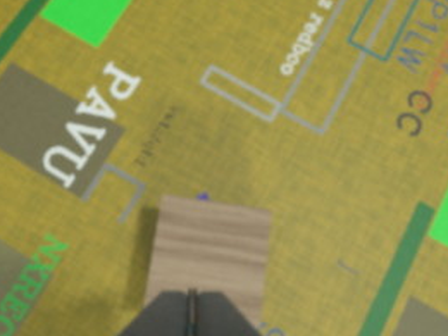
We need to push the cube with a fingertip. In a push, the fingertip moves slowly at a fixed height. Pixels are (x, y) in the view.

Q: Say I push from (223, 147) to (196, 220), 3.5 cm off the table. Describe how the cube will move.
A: It slides, and turns counterclockwise by about 10° (seen from above).
